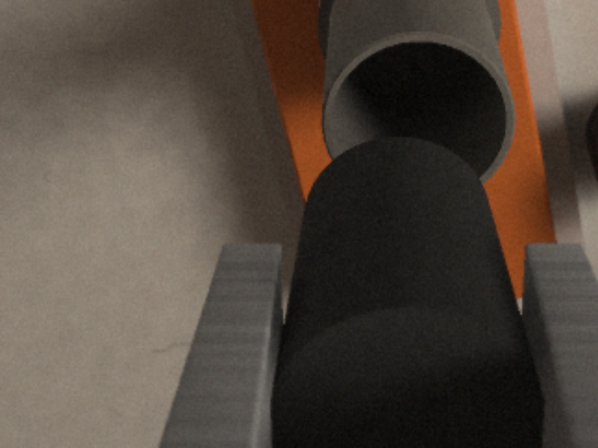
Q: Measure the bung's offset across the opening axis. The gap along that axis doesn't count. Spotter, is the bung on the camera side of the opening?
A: No
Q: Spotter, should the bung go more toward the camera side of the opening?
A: Yes
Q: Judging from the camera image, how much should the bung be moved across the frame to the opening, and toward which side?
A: 3.6 mm toward the right
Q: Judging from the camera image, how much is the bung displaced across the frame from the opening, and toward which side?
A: 3.6 mm toward the left
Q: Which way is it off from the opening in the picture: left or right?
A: Left
